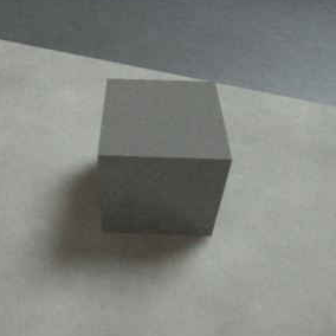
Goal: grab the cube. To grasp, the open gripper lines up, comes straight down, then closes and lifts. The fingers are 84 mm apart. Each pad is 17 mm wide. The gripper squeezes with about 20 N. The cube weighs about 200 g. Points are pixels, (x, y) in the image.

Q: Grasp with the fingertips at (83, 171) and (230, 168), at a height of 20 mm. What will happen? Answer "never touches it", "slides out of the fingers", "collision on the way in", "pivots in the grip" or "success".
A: success
